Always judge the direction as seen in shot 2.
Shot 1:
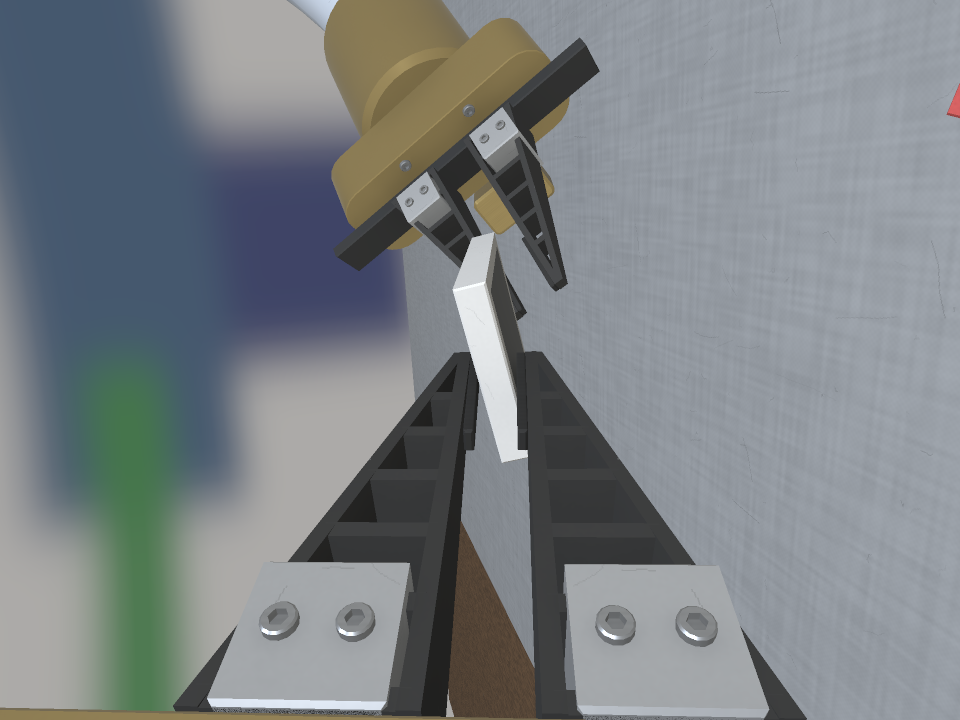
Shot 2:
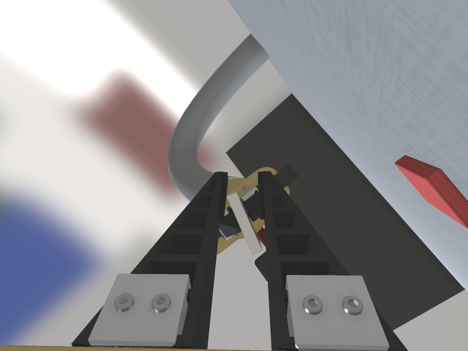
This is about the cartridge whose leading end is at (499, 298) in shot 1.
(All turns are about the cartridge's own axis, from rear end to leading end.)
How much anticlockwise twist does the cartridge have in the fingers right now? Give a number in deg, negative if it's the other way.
-13
